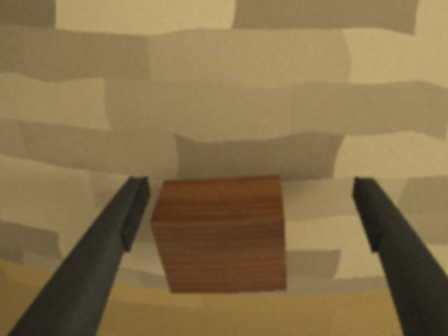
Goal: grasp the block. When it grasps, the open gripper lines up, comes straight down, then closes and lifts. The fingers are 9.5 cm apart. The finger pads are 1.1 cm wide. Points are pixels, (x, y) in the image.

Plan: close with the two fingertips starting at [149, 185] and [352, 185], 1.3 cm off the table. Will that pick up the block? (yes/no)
no
